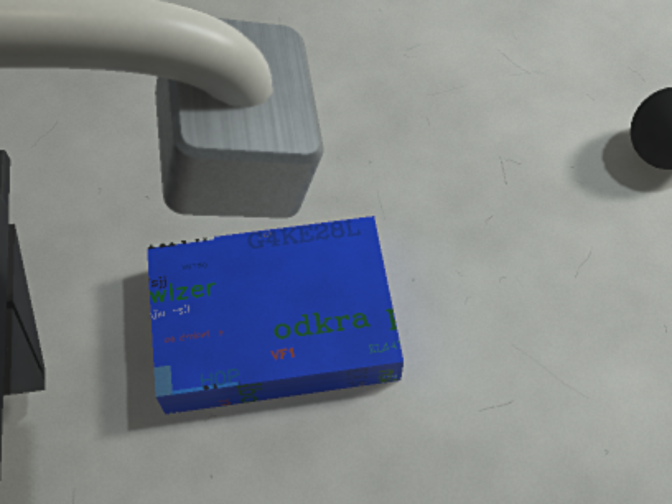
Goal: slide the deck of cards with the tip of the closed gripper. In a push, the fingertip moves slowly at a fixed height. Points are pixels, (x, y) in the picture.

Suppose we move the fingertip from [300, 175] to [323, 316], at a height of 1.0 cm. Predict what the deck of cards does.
It slides, and turns clockwise by about 30° (seen from above).
